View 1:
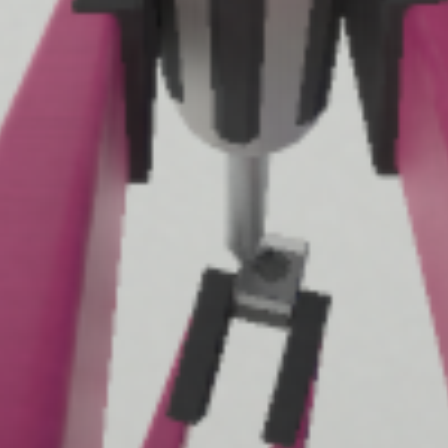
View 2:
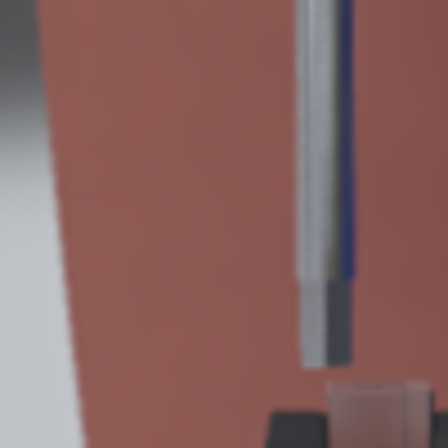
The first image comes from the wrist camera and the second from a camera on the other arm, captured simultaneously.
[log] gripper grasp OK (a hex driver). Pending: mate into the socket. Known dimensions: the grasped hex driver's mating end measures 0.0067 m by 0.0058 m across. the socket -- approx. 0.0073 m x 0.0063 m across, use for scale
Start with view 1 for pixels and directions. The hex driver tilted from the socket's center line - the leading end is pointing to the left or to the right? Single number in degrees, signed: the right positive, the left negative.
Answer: 0
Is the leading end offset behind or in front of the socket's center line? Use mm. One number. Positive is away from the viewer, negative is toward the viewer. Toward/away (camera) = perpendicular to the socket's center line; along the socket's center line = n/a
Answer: 3.0
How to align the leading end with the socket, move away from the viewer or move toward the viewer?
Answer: toward
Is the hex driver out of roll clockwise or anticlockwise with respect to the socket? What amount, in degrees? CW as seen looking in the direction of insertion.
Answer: Hard to tell from this view: somewhere between 29 degrees clockwise and 2 degrees anticlockwise. A closer look or another angle would help.
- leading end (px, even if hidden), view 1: [244, 245]
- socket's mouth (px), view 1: [272, 266]
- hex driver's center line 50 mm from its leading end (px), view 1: [248, 155]
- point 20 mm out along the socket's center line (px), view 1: [275, 236]
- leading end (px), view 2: [328, 365]
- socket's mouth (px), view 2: [379, 385]
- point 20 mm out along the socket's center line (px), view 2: [377, 209]
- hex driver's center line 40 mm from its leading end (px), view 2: [325, 21]
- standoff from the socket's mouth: 2.1 mm
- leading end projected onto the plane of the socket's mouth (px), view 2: [328, 383]
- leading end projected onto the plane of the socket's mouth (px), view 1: [244, 248]
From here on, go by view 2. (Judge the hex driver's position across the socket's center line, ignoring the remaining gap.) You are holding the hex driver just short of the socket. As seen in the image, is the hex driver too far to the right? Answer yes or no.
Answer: No
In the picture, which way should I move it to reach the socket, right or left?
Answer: right
